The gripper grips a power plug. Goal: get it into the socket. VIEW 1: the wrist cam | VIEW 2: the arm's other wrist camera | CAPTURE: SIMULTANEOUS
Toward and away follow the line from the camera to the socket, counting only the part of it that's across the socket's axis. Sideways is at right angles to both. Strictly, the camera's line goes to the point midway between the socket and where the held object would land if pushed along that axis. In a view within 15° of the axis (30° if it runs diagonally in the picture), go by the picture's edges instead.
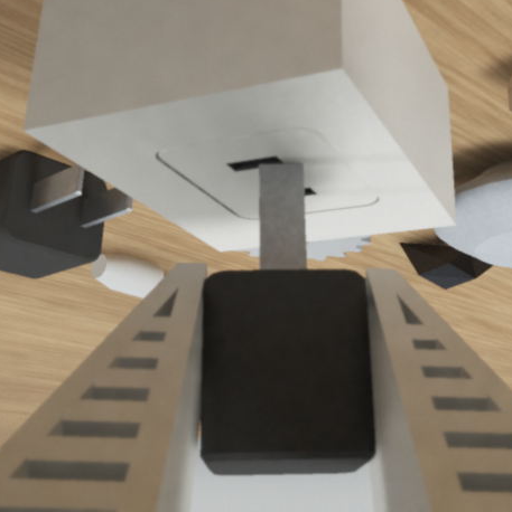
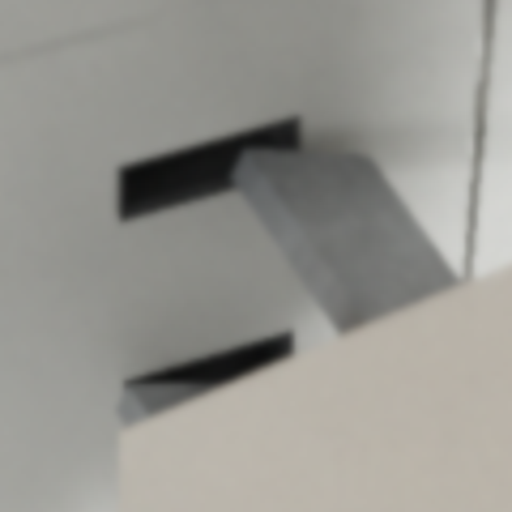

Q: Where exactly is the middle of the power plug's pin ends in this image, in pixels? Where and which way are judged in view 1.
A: (280, 181)
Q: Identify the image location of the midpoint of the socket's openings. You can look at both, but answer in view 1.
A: (273, 179)
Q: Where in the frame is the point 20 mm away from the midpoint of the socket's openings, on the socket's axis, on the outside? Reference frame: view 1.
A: (269, 311)
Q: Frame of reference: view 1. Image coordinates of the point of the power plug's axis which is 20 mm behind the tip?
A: (283, 312)
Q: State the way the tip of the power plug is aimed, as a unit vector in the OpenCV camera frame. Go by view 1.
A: [-0.02, -0.92, 0.40]
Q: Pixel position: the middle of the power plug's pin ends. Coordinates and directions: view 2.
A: (236, 278)
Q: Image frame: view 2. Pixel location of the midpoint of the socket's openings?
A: (209, 278)
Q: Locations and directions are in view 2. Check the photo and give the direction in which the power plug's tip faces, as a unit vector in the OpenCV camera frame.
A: [-0.39, -0.67, 0.63]
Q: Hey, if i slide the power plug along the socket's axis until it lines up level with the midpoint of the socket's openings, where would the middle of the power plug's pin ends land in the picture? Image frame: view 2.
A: (232, 272)
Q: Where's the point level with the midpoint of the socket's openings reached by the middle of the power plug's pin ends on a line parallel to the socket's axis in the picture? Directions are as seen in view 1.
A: (280, 178)
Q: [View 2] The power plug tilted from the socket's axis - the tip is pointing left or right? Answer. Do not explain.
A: Left
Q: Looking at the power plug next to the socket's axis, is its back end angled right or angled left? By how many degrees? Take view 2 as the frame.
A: 3° right
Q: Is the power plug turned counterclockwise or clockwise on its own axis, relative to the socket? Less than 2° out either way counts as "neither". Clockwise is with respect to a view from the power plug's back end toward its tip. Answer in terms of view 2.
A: Clockwise
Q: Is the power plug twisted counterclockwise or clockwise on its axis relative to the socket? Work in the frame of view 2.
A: Clockwise
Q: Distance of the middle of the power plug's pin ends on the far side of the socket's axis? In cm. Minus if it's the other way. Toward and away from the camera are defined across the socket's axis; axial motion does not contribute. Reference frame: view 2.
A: 0.04
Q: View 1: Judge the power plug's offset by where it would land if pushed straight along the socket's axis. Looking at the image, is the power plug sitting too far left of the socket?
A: No
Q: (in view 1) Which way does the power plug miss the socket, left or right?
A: right
